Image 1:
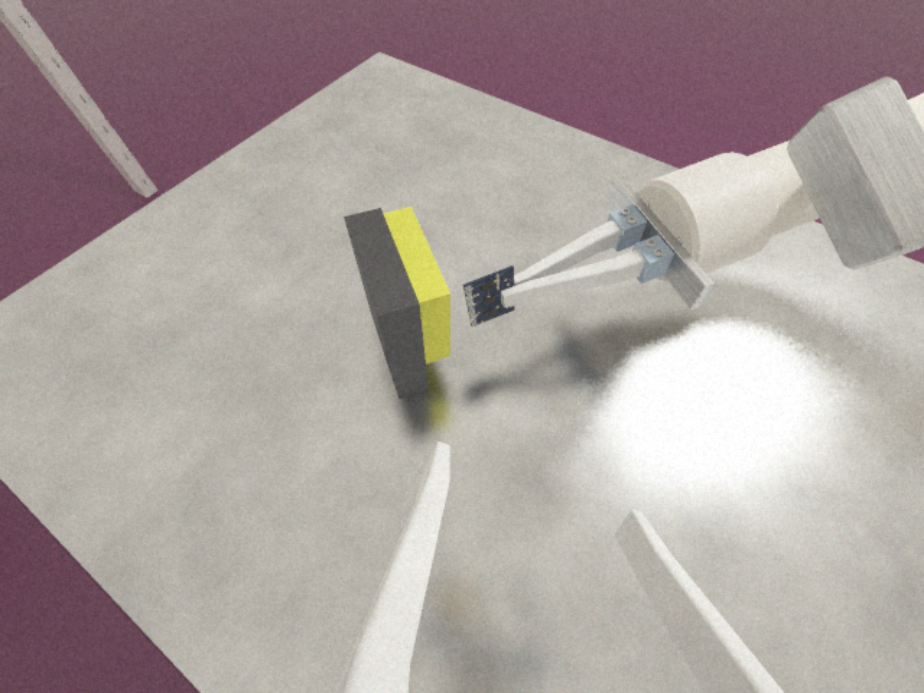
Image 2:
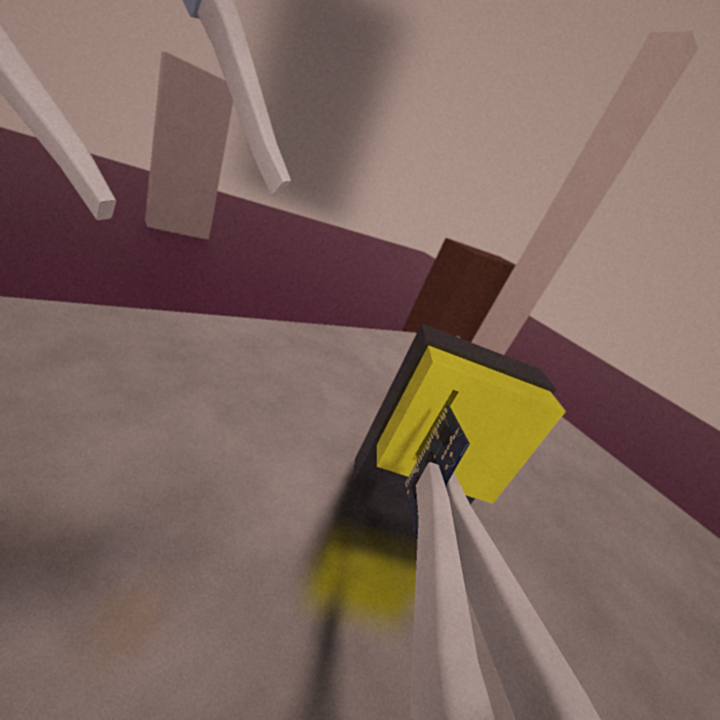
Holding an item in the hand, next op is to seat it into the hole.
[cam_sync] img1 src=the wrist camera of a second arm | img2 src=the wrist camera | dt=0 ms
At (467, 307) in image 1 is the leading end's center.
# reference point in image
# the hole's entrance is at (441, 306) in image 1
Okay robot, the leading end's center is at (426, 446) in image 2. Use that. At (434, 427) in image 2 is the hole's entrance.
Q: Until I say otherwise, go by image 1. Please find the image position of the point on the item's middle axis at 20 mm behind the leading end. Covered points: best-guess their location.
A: (497, 295)
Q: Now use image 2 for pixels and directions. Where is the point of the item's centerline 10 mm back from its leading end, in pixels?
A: (430, 458)
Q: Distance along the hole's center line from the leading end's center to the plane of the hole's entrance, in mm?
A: 15.2 mm
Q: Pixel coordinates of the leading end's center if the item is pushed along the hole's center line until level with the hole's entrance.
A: (423, 425)
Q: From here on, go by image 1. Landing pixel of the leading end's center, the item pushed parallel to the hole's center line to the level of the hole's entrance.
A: (444, 314)
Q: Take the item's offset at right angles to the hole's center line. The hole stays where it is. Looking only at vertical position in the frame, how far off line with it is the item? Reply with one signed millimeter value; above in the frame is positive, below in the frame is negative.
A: -5.3 mm
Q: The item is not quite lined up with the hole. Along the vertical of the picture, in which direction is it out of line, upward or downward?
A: Downward
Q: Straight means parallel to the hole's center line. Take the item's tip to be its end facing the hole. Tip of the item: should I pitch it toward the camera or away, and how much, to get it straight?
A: Toward, 7°
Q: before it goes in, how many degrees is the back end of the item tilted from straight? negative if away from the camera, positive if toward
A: +7°
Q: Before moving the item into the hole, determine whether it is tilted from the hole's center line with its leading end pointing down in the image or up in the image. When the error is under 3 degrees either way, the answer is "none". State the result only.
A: down
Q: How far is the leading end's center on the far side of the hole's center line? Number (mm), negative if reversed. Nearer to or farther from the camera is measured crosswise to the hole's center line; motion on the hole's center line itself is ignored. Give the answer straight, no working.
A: -2.1
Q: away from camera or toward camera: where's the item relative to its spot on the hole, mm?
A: toward camera, 2.1 mm
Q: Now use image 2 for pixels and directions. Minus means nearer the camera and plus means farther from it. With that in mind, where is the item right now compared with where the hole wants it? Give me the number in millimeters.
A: -2.1 mm
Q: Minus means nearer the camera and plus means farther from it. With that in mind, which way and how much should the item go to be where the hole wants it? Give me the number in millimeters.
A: +2.1 mm
